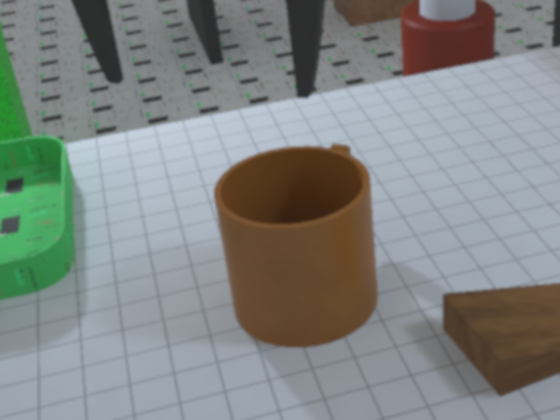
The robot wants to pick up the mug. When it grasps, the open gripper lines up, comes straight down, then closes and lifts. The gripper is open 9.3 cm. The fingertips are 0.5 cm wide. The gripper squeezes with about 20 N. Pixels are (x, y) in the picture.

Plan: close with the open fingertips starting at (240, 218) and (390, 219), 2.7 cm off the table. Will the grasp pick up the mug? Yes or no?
Yes
